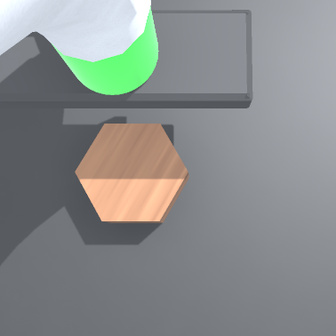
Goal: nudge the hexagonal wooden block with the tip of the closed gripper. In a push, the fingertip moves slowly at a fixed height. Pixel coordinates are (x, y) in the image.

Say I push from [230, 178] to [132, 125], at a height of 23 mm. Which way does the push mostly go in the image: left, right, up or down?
left

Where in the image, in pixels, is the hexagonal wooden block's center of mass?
[134, 175]

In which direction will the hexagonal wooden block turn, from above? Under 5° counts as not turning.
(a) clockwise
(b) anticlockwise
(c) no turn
b
